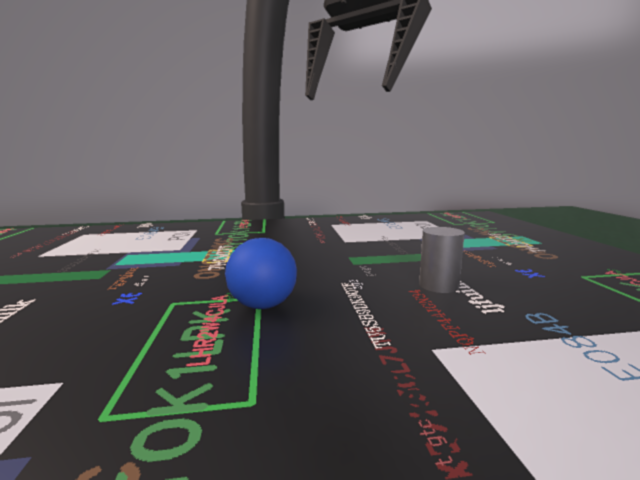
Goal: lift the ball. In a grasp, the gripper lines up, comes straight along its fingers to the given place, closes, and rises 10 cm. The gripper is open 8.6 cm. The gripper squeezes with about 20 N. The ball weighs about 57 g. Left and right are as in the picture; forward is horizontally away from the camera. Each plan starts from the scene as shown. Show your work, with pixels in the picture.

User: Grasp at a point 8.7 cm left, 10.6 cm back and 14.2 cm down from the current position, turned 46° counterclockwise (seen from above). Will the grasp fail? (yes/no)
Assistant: Open fingertips: (189, 267) and (298, 261)
Their height above the table: 3.5 cm
Way in: clear.
The fingers overlap it by 2.1 cm from their tips.
Width at the pads: 5.3 cm
Once gripped, the pads press on it about 20° from head-on.
Weight: about 57 g
Center of mass: (261, 273)
The pads can hold that.
Answer: no

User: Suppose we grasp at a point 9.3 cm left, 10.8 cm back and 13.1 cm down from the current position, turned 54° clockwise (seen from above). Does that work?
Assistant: Open fingertips: (219, 270) and (247, 238)
Their height above the table: 4.6 cm
Way in: clear.
The fingers overlap it by 1.2 cm from their tips.
They meet a corner or a slope.
That's too steep for friction to hold.
Answer: No
